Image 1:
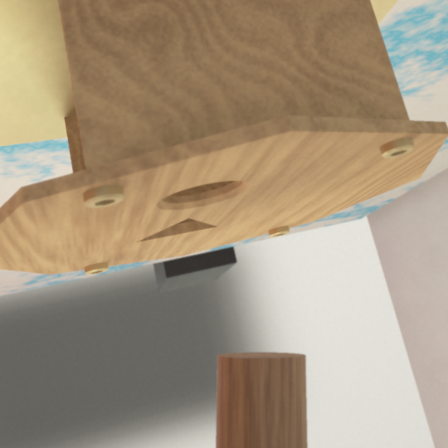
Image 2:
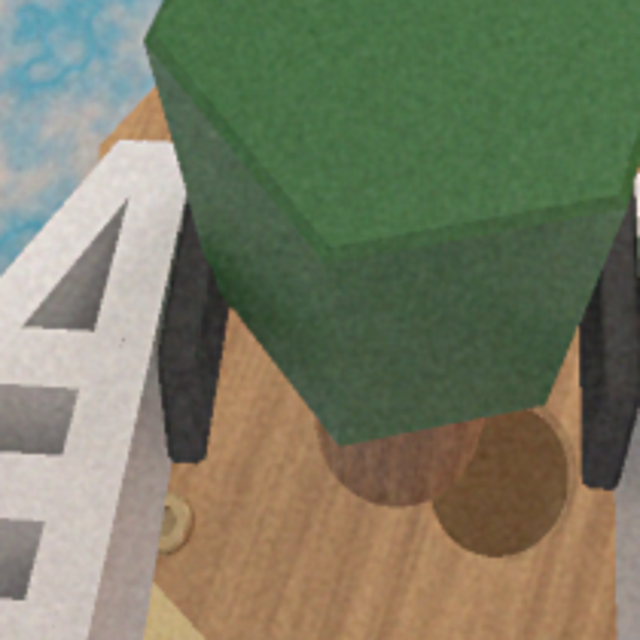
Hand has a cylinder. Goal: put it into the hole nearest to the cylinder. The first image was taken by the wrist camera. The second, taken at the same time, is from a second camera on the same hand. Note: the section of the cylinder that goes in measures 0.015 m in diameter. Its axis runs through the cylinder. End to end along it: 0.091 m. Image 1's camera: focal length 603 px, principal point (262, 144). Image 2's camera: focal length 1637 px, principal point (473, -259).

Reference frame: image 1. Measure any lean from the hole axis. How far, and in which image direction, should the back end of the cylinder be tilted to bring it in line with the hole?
13.6° to the right
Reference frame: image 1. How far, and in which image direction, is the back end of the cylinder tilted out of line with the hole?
13.6° to the left
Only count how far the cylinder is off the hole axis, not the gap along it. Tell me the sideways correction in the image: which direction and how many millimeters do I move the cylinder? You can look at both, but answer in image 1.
Left, 4 mm
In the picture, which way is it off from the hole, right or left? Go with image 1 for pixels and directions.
right
